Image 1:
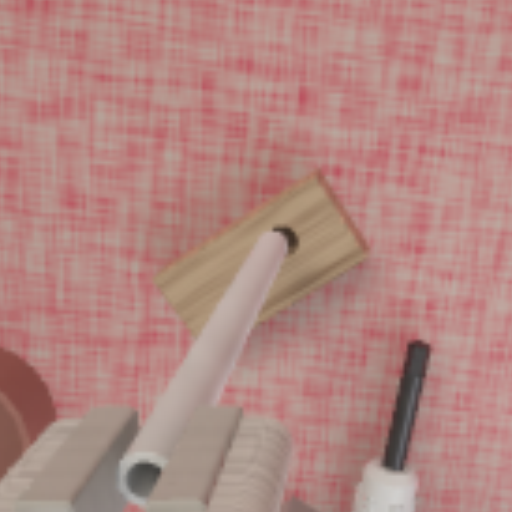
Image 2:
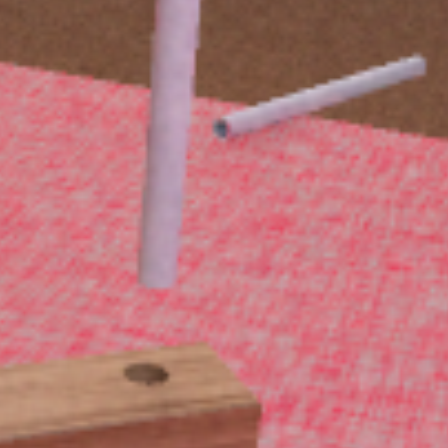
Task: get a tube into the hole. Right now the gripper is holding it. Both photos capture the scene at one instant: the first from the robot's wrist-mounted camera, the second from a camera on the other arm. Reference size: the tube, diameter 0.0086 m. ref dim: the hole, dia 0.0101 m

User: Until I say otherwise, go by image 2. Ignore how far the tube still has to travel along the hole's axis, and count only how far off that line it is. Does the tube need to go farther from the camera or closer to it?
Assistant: Closer to the camera, by 3.9 mm.
